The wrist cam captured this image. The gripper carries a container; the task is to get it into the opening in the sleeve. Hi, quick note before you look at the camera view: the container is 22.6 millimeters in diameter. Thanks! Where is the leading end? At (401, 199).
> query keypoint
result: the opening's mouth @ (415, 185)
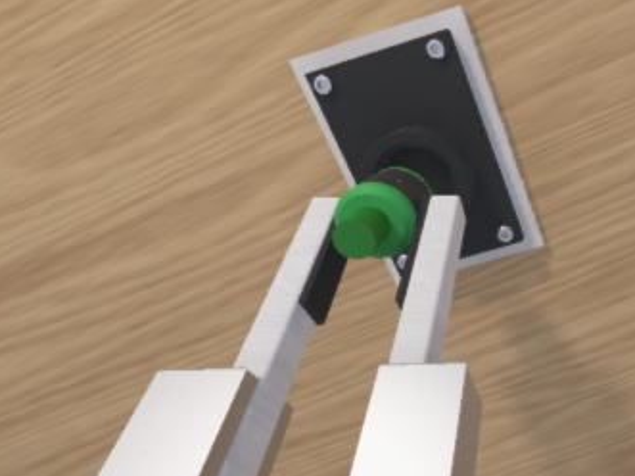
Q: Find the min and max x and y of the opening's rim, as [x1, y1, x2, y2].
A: [377, 148, 452, 219]
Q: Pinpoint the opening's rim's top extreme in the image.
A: (410, 148)
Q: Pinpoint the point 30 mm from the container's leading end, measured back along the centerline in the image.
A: (366, 229)
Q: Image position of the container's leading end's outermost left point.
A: (374, 199)
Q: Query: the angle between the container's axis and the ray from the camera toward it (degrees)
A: 25°
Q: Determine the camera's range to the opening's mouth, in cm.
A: 19.2 cm
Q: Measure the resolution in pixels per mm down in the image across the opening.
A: 2.7
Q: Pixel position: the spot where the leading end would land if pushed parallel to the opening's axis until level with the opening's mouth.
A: (416, 187)
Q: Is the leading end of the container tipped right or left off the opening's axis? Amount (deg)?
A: 0°
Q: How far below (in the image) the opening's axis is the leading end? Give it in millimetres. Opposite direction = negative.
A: 0.9
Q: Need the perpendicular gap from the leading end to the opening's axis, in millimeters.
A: 0.9 mm
